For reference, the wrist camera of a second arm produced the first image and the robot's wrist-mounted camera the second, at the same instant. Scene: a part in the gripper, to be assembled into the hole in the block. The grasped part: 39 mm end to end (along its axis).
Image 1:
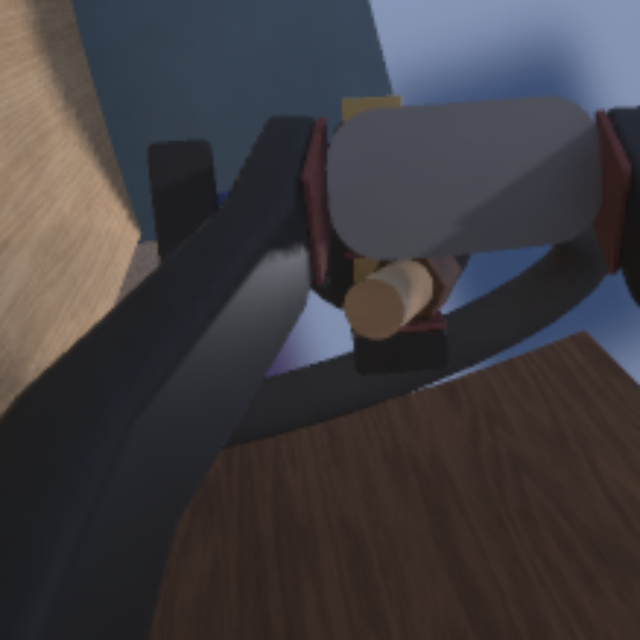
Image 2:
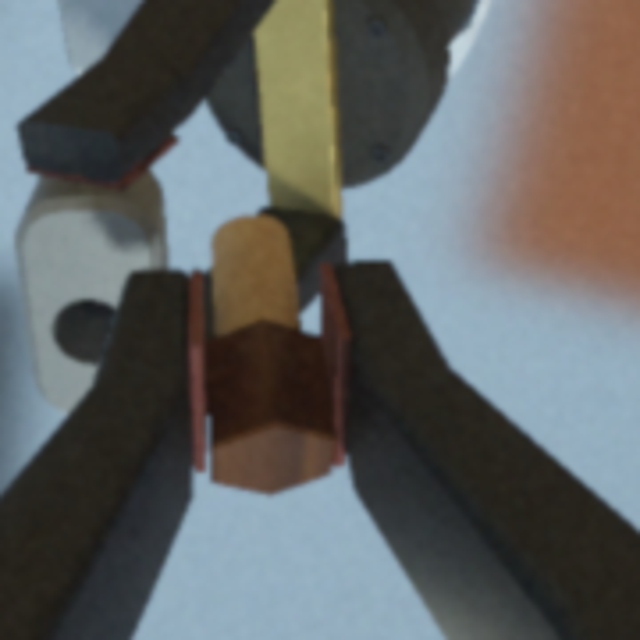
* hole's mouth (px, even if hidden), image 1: (466, 165)
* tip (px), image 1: (373, 309)
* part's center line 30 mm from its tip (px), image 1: (415, 279)
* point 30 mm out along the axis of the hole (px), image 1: (447, 157)
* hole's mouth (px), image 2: (90, 332)
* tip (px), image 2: (249, 242)
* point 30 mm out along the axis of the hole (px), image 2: (67, 443)
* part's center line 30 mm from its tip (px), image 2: (266, 404)
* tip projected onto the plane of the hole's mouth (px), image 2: (248, 228)
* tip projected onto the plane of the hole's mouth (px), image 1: (374, 316)
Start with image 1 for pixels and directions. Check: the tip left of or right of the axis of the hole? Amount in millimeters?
left, 16 mm
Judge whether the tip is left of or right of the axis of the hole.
left
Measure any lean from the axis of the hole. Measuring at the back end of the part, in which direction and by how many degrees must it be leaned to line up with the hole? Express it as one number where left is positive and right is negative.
+19°
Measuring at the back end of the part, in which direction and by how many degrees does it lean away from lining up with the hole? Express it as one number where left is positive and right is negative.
-19°
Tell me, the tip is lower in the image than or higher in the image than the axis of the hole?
lower
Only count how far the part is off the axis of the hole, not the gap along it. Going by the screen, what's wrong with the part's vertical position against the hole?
It's low
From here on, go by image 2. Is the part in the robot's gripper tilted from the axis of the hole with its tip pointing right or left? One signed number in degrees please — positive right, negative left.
-4
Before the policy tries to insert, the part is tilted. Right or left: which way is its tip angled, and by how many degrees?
Left, 4 degrees
